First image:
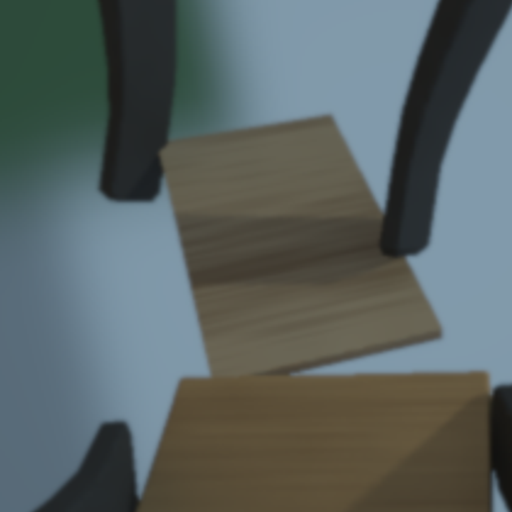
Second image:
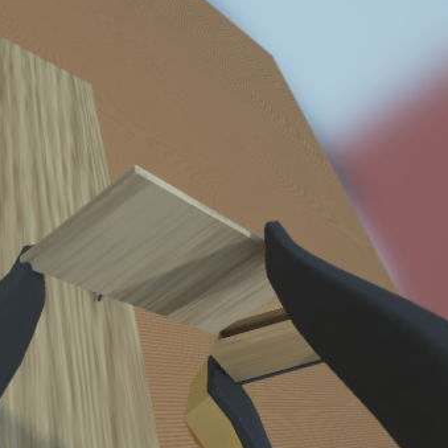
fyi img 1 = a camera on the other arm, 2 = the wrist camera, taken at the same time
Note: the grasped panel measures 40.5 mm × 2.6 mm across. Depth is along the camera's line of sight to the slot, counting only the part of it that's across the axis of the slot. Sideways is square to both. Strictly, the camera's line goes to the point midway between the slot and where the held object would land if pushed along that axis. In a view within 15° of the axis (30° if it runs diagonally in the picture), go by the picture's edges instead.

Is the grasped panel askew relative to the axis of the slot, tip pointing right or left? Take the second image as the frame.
right
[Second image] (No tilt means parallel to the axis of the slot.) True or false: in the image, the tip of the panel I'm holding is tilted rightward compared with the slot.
True
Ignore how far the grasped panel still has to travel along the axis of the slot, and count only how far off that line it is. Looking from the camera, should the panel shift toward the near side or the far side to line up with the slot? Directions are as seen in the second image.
Near side
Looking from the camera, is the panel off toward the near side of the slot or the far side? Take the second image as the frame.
Far side
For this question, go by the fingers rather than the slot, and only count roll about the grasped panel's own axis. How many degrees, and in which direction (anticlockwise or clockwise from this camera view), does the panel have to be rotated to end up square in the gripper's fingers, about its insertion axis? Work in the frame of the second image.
7°, clockwise
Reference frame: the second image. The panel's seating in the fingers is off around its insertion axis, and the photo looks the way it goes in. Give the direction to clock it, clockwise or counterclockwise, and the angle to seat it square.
clockwise, 7°
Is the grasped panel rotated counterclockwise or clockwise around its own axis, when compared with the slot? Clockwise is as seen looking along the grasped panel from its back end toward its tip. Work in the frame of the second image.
counterclockwise
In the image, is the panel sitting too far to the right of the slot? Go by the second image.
No
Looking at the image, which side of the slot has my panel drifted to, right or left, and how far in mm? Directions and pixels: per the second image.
Left, 1.7 mm
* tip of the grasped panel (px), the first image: x=331, y=360
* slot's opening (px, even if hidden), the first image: x=336, y=400
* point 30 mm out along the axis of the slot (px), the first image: x=355, y=277
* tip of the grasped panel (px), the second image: x=261, y=301
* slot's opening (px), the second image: x=275, y=316
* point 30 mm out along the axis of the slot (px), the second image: x=253, y=277
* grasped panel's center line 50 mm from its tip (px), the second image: x=155, y=253
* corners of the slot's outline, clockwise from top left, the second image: x=215, y=326, x=334, y=292, x=339, y=305, x=217, y=340
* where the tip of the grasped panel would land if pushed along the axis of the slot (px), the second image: x=268, y=313
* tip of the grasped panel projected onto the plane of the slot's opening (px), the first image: x=324, y=406
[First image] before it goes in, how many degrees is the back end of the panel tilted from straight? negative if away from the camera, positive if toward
-4°
